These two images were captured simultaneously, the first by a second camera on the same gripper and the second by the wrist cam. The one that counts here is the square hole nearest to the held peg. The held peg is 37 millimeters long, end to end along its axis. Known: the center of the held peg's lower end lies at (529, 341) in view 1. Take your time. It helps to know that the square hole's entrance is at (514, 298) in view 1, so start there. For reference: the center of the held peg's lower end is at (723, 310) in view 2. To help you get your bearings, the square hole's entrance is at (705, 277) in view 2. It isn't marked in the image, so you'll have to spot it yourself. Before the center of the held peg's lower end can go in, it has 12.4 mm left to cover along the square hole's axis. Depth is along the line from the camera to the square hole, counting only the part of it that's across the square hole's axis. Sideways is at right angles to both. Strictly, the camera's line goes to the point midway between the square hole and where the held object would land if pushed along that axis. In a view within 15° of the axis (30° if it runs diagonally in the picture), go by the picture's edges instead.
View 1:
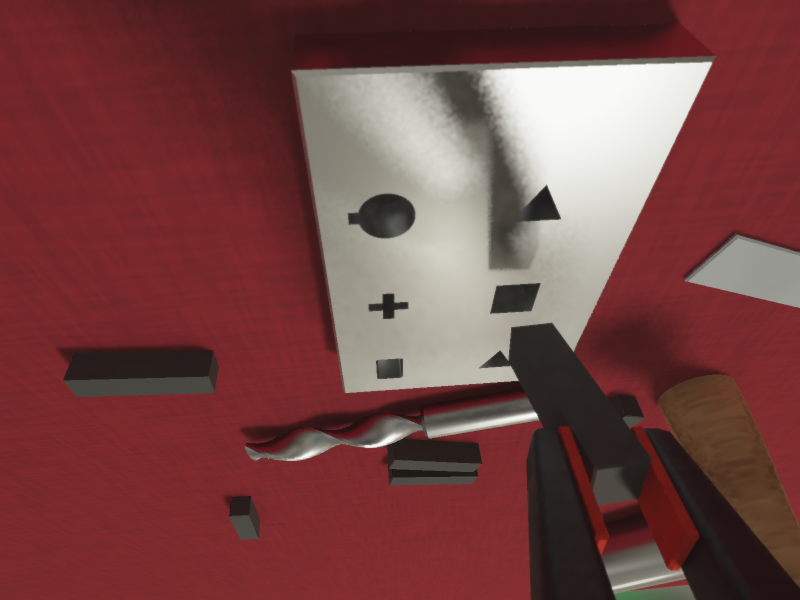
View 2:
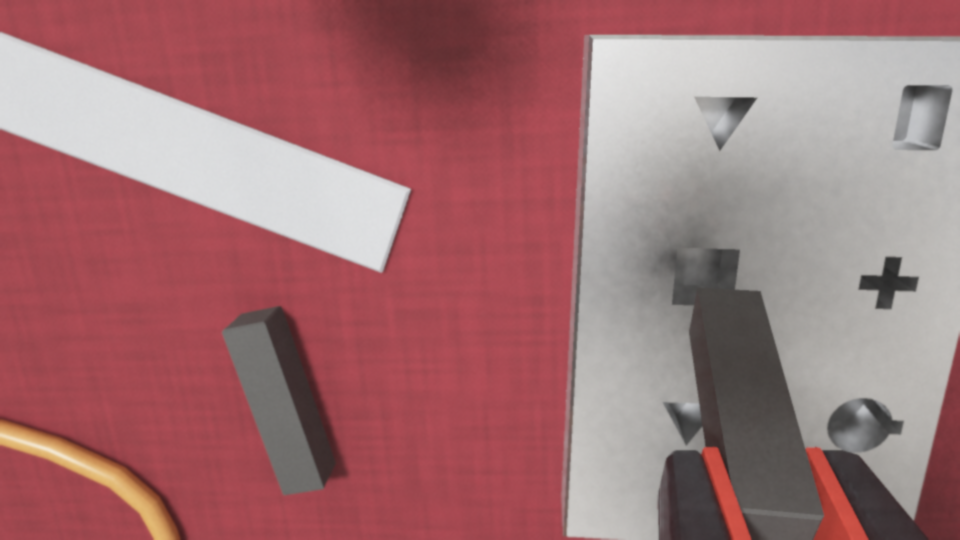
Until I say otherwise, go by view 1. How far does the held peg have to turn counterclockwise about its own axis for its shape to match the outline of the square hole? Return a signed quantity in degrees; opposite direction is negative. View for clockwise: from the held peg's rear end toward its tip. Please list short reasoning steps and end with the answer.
Across its tip, its midline runs from (509, 343) to (549, 338)
Matched to the square hole, that would run from (509, 343) to (549, 339)
So it's rolled about 0°
Answer: 0

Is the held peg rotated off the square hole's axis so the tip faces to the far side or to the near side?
Far side

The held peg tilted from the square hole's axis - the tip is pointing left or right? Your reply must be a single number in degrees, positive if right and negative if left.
-10

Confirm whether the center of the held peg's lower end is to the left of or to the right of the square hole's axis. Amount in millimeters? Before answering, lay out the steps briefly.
Tip at (529, 341), square hole at (514, 298)
Gap along the axis ≈ 12.4 mm
Pushed straight in, it lands at (515, 296)
Its miss has a component of 1.6 px right
Scale that way ≈ 4.52 px/mm
Offset = 1.6 / 4.52 = 0.4 mm
Answer: Right, 0.4 mm

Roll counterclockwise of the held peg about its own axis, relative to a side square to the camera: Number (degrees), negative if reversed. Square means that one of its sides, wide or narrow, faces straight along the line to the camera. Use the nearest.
-30

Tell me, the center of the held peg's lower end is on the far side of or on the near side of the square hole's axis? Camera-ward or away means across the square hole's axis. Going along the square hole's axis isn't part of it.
Near side

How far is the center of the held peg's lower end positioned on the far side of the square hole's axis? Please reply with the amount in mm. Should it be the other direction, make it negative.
-0.8

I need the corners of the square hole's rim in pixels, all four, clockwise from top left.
(496, 285), (540, 282), (531, 311), (489, 313)

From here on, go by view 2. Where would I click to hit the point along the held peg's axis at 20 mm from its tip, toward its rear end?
(745, 415)

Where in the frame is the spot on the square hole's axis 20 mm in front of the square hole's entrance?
(737, 325)

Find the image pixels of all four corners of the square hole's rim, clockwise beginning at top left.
(677, 247), (740, 249), (732, 306), (671, 304)

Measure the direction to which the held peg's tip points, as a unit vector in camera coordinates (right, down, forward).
[0.14, -0.61, 0.78]

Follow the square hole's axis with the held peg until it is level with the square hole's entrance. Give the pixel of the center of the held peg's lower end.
(704, 282)

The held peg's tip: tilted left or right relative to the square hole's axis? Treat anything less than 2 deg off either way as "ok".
Right

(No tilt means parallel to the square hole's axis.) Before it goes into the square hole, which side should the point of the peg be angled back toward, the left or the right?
It should be angled back toward the left.
